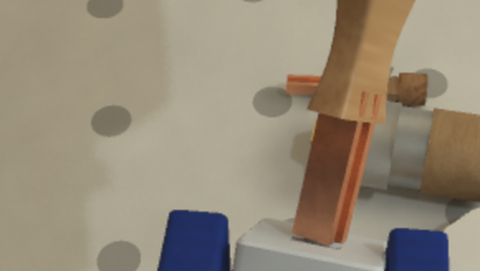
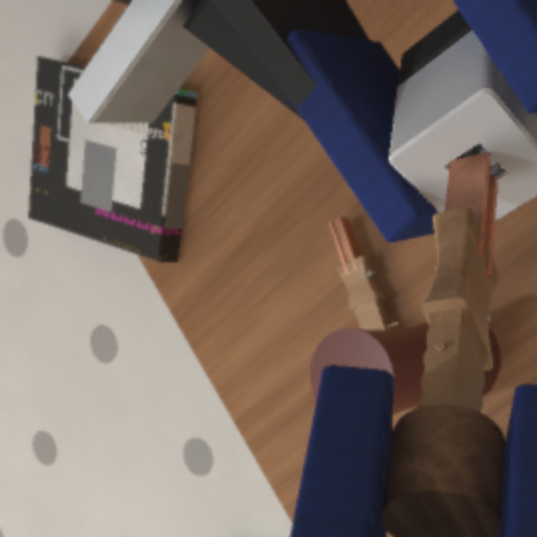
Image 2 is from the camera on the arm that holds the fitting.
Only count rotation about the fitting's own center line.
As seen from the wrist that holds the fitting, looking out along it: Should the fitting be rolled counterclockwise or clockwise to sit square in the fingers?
clockwise
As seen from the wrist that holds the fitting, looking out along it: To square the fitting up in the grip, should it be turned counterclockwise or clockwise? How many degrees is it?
clockwise, 22°
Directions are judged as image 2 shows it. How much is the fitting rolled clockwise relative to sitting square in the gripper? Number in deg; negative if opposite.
-22
